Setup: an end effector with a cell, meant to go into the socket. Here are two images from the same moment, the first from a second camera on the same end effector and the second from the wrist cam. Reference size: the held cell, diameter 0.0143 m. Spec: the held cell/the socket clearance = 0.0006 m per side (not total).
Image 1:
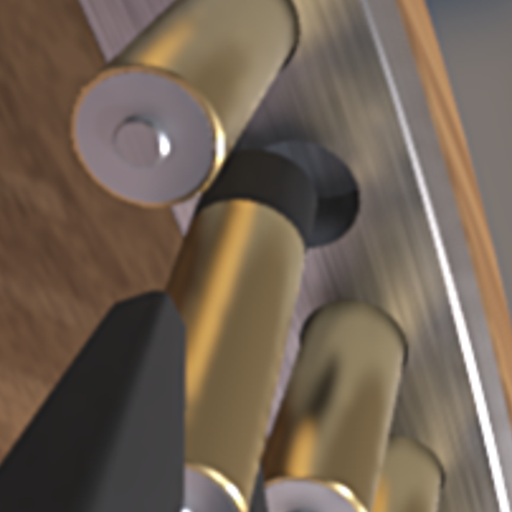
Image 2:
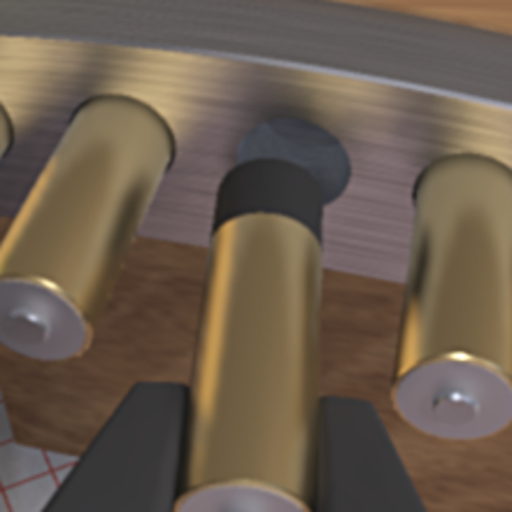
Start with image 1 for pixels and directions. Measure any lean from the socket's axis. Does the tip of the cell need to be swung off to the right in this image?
Yes.
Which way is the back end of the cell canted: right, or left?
It's canted right.
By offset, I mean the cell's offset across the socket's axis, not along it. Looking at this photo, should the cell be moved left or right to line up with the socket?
It should be moved right.
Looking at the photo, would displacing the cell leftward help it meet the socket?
No
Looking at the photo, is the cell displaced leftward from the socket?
Yes
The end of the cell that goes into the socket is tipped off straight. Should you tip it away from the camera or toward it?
away
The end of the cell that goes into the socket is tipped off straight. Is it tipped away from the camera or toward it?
toward
